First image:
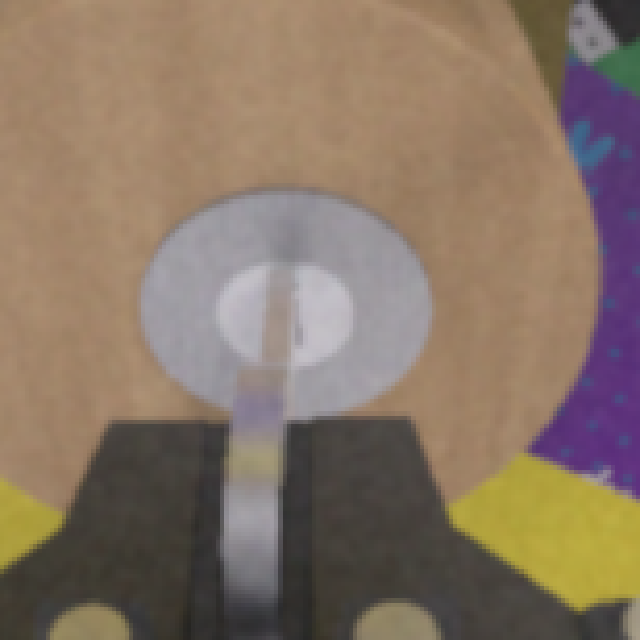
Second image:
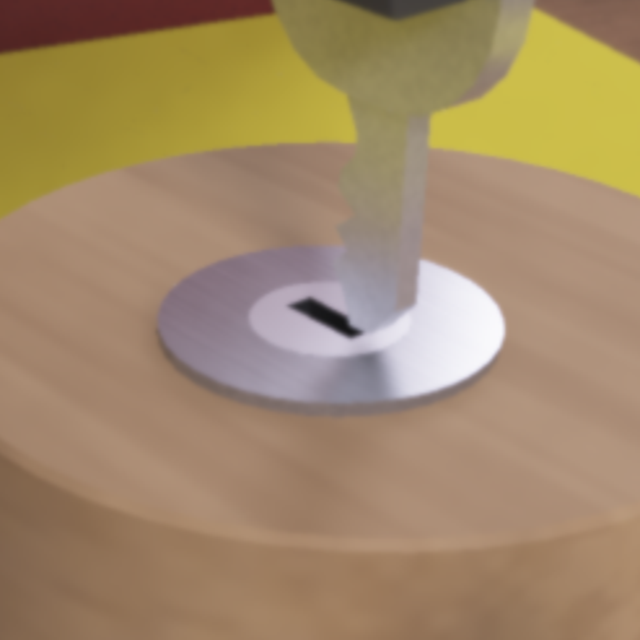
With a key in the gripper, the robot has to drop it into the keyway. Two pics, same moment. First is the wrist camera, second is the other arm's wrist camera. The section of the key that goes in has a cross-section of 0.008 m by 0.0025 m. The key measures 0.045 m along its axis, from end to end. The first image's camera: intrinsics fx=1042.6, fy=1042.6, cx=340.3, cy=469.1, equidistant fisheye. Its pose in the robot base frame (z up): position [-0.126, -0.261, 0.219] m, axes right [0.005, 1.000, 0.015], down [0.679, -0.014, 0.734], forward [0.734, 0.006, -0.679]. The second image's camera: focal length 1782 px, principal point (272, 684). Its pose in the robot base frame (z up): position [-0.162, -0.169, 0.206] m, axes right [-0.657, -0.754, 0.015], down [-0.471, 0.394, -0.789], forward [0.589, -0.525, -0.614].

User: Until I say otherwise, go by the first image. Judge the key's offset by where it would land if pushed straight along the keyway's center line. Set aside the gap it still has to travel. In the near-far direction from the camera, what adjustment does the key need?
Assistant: Move it farther from the camera.
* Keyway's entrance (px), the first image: (285, 316)
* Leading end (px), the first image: (285, 283)
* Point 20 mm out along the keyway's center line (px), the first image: (280, 459)
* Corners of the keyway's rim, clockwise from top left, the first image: (269, 283), (298, 283), (301, 347), (273, 347)
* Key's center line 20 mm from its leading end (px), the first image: (274, 430)
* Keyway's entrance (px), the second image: (329, 318)
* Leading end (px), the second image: (370, 325)
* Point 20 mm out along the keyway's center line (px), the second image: (338, 87)
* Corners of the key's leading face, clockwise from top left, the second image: (350, 324), (371, 316), (391, 326), (369, 334)
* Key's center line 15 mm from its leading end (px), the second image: (380, 149)
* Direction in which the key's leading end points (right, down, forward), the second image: [-0.02, 0.80, 0.59]
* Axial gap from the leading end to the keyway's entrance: 1.4 mm
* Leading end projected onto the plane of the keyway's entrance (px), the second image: (369, 340)
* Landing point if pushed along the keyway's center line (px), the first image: (285, 275)
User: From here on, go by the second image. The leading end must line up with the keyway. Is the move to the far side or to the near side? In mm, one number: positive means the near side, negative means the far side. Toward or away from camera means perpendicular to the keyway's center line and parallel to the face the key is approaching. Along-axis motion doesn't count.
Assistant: -3.9
